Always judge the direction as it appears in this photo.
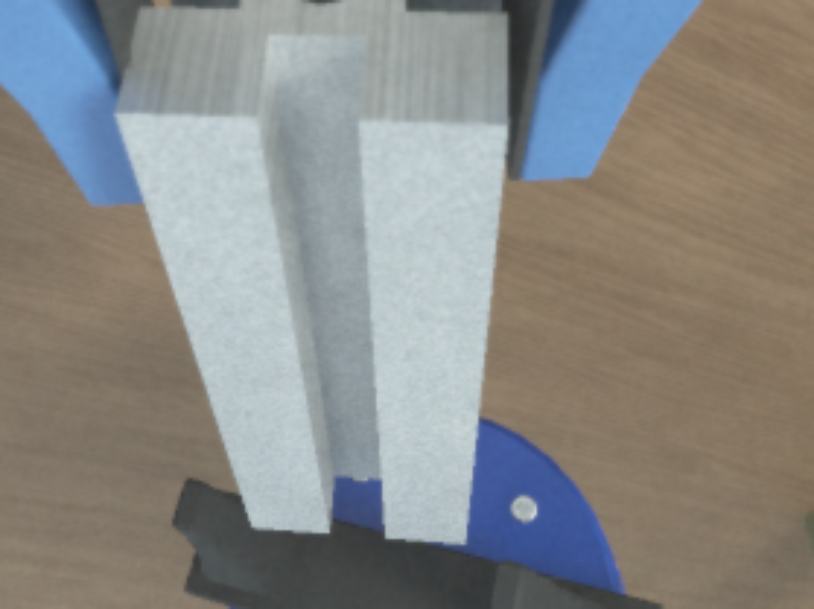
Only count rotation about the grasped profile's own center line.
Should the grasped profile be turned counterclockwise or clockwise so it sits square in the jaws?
counterclockwise

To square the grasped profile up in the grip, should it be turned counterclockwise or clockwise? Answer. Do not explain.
counterclockwise
